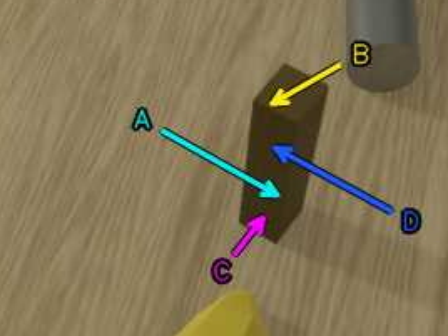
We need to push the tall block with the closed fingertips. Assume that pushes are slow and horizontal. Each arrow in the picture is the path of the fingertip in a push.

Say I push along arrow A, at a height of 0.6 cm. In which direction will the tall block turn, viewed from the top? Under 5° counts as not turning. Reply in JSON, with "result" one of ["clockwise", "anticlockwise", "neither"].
{"result": "clockwise"}
